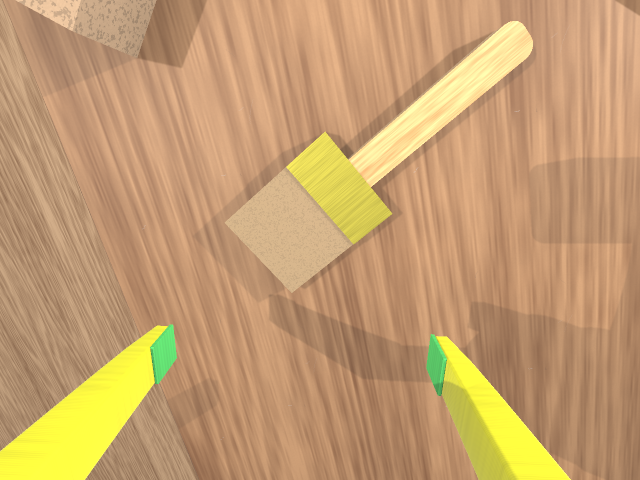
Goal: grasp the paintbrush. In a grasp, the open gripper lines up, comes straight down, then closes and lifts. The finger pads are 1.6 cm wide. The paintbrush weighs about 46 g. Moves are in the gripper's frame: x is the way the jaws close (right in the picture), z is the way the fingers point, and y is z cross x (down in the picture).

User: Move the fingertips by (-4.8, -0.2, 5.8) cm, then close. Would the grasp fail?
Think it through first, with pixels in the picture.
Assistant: Open fingertips: (137, 279) and (318, 286)
Their height above the table: 0.5 cm
Way in: clear.
The fingers overlap it by 0.7 cm from their tips.
They only catch its edge, so the first finger pushes it aside.
Answer: Yes.
